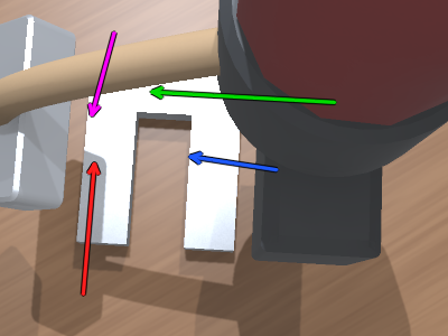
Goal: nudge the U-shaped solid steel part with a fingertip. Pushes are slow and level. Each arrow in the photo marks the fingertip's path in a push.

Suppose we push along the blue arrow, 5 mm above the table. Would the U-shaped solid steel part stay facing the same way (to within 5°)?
Yes.
